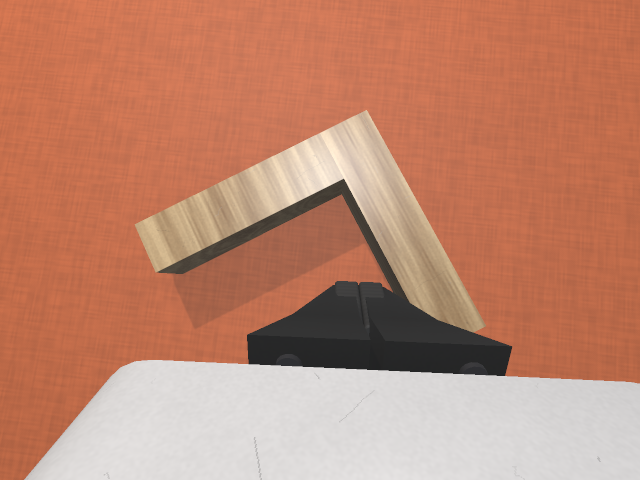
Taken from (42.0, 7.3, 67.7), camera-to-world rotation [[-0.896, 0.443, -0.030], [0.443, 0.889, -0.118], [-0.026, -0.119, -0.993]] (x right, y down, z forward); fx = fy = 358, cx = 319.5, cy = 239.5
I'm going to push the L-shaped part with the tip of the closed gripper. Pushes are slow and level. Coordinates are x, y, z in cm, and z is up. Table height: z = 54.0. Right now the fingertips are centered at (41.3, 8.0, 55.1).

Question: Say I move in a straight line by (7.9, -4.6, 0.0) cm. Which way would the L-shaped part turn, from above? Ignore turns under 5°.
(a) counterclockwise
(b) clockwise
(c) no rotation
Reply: c
